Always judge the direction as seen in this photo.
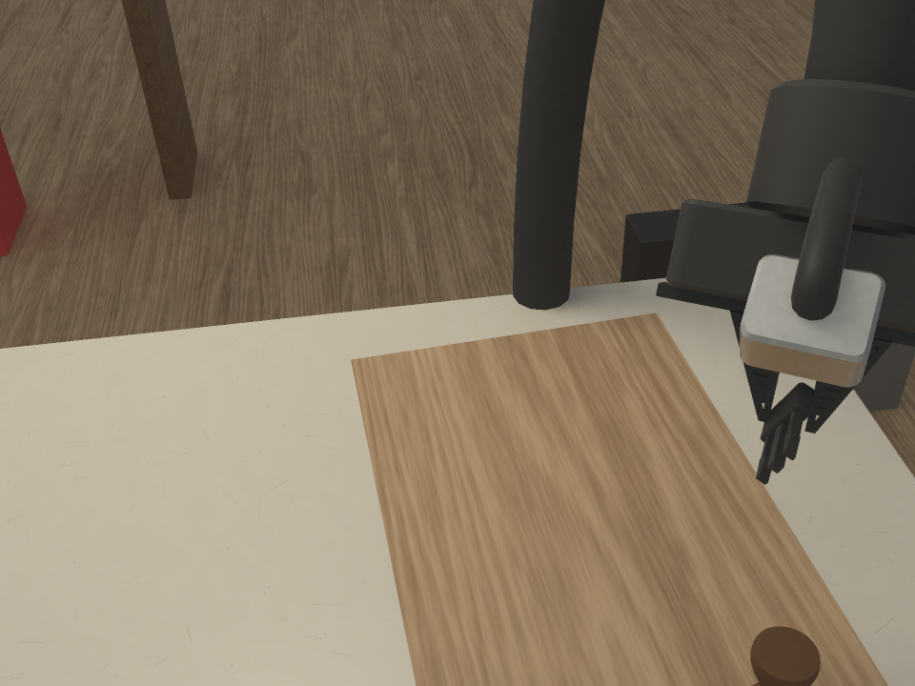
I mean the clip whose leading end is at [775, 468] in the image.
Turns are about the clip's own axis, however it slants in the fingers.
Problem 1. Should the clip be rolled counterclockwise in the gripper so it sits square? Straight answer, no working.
yes
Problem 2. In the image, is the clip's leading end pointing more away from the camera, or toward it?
toward
